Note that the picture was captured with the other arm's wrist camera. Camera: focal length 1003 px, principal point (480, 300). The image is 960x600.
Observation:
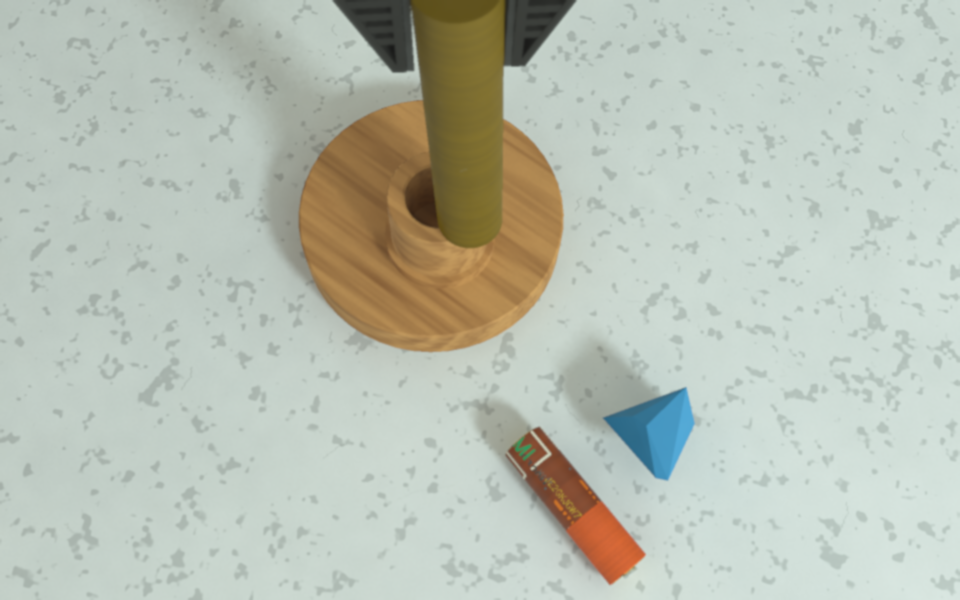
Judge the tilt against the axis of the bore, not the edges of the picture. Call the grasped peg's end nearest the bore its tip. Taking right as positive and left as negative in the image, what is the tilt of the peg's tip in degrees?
2°
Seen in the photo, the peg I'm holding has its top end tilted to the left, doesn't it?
Yes
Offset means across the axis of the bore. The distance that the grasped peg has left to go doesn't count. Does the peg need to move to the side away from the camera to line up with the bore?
Yes
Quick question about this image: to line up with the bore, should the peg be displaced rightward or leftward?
It should be displaced leftward.
